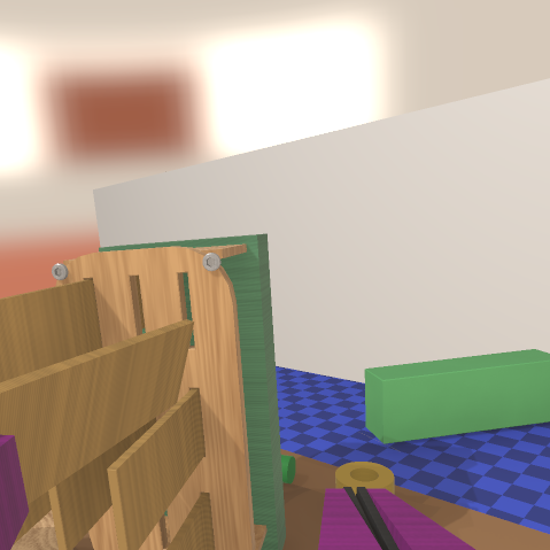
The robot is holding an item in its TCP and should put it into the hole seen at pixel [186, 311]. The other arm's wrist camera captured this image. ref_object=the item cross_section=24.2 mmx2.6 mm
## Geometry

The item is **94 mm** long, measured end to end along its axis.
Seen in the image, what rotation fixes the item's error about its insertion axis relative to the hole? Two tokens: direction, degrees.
anticlockwise 17.7
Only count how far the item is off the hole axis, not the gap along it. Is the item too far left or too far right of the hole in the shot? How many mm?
Right, 8 mm
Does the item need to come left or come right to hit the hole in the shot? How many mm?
Left, 8 mm
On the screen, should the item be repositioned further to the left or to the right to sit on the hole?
It should be repositioned further to the left.
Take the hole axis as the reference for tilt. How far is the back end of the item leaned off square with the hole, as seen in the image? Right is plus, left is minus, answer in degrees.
-4.4°
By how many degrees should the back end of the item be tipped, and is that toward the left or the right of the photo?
4.4°, toward the right.
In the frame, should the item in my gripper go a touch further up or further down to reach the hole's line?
up
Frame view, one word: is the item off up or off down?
down
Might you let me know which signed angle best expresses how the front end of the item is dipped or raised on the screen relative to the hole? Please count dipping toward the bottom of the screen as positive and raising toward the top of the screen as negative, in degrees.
+2.5°
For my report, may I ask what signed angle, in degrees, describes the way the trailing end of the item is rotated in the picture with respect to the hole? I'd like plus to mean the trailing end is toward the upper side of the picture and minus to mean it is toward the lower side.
+2.5°
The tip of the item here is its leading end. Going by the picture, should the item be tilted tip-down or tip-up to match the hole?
tip-up
